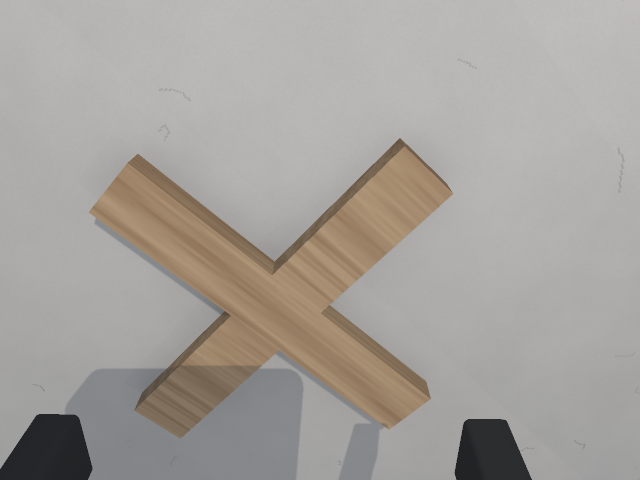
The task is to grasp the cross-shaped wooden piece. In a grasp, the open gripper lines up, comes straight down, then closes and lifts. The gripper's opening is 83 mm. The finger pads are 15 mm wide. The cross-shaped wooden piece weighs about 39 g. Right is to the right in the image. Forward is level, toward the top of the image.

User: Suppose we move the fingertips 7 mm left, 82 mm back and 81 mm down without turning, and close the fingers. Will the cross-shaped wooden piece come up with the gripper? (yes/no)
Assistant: no

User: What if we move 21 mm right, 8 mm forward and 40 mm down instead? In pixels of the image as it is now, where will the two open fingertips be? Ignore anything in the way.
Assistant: [213, 313] and [502, 316]

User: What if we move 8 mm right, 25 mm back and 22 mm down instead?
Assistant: [165, 444] and [457, 447]

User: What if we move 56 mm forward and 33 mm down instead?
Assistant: [96, 155] and [453, 159]
